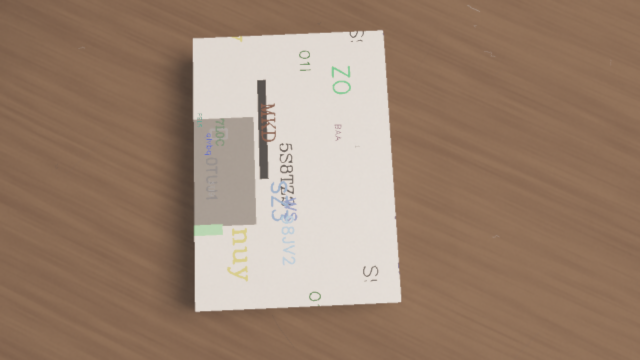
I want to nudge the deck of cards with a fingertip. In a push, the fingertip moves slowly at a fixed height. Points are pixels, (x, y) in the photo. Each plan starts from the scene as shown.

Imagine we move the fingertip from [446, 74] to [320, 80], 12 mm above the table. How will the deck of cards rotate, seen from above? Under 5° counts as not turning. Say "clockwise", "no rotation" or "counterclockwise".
counterclockwise

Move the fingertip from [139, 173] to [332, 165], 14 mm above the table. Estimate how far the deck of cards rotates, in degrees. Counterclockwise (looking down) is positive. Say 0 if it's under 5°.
0

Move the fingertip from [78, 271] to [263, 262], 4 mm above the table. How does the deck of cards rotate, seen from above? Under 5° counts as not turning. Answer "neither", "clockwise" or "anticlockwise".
anticlockwise

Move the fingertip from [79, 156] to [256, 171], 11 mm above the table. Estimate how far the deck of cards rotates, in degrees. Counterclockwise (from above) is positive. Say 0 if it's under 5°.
0
